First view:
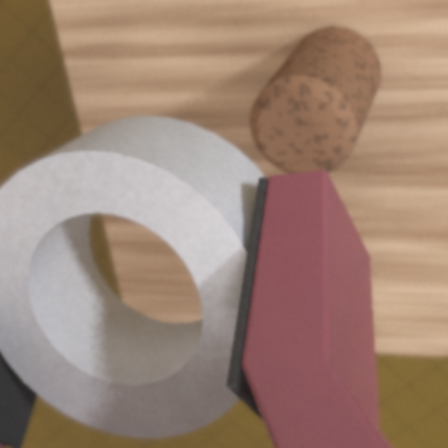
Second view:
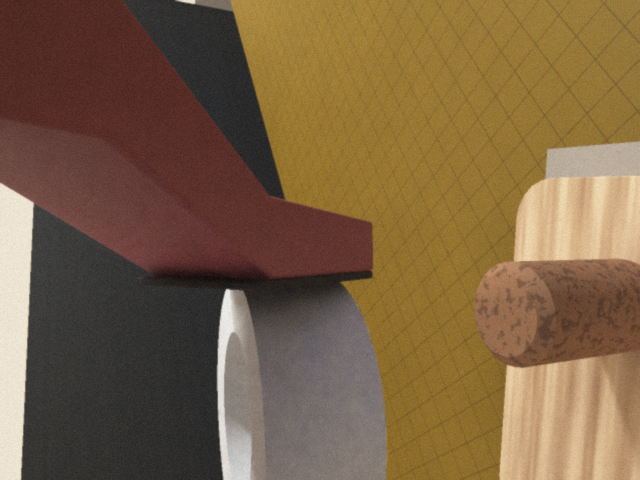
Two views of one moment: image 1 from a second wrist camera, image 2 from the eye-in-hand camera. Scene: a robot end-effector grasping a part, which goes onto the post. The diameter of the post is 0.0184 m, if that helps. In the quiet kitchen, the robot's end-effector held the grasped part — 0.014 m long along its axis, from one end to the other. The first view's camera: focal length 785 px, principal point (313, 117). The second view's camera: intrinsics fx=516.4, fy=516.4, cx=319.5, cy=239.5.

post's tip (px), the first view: (299, 132)
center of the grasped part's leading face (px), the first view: (164, 248)
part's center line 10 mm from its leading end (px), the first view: (129, 284)
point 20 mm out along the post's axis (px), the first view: (266, 189)
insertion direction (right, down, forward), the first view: [0.22, -0.38, 0.90]
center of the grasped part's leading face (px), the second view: (332, 401)
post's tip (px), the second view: (503, 314)
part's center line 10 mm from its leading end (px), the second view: (264, 409)
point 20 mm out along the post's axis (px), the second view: (407, 323)
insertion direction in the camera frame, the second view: [0.90, 0.00, 0.43]
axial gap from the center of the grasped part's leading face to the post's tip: 33.6 mm
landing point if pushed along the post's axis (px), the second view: (505, 374)
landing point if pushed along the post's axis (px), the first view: (242, 141)
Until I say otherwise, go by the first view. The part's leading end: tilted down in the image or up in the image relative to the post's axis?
down
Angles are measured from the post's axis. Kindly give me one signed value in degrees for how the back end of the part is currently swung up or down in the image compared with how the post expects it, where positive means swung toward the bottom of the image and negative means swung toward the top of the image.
-7°
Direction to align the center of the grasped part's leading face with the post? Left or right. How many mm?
right, 9.9 mm
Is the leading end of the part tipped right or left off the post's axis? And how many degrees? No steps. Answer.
right, 1 degree
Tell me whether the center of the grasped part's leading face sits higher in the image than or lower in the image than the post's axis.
lower
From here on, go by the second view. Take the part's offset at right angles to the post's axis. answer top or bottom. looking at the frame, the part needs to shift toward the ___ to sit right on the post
top
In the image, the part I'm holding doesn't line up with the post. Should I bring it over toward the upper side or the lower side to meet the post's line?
upper
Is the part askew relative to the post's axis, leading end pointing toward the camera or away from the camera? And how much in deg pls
toward, 6 degrees
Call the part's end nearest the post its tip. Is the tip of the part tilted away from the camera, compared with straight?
No
